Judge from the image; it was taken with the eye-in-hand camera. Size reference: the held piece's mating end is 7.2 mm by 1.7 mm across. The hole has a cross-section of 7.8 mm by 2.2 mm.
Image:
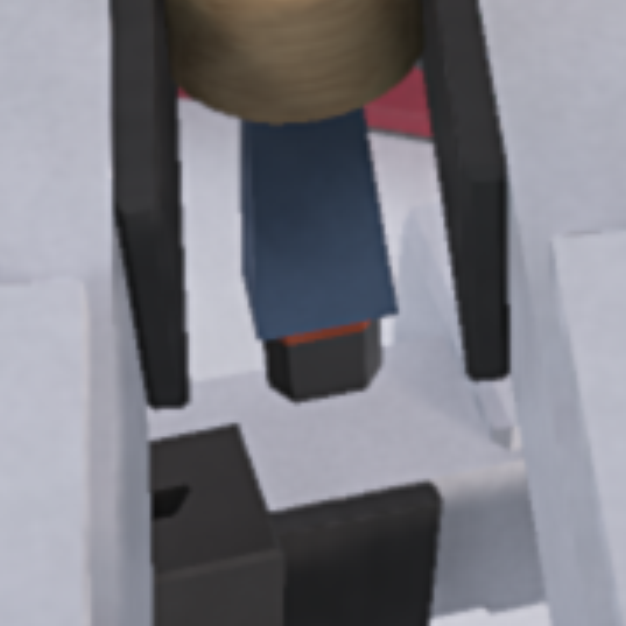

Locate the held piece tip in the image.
(328, 386)

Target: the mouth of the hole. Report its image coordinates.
(132, 510)

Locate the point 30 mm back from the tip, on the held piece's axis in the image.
(296, 42)

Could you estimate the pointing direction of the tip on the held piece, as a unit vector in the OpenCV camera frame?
[0.08, 0.76, 0.64]

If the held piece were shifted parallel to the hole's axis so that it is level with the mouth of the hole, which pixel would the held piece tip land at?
(324, 482)

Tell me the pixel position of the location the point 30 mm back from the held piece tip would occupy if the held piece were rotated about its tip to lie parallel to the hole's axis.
(343, 2)

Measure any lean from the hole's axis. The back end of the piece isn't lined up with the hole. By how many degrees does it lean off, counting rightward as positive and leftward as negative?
-5°

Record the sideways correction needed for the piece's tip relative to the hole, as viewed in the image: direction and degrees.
Left, 5°

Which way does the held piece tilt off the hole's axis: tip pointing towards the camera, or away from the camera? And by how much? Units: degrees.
Away, 6°

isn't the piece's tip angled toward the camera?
no

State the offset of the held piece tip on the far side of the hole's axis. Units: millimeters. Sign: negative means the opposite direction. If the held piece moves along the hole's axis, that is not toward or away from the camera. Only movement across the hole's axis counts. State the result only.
2

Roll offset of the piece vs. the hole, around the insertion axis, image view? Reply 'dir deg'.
cw 5
